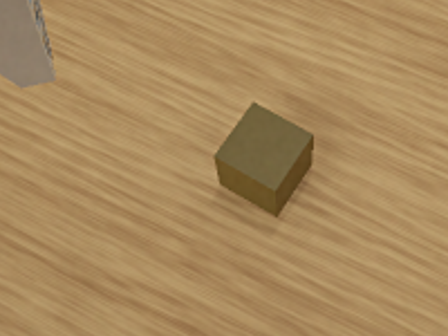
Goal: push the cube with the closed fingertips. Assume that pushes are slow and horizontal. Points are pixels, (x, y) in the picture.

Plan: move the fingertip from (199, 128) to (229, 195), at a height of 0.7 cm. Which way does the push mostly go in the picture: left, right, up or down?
down

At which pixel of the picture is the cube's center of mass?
(265, 160)

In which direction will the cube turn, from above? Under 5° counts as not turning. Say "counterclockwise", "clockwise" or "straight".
counterclockwise
